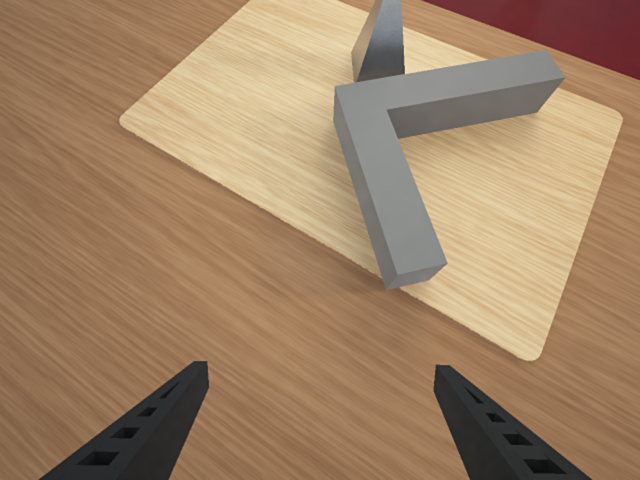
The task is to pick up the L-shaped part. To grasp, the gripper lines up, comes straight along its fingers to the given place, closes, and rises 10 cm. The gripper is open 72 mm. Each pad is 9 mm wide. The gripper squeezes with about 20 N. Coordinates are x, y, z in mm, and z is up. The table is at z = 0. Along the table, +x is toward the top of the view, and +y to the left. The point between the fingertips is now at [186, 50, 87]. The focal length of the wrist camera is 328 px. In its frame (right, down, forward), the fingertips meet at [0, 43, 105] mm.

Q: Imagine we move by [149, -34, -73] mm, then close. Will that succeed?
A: Yes
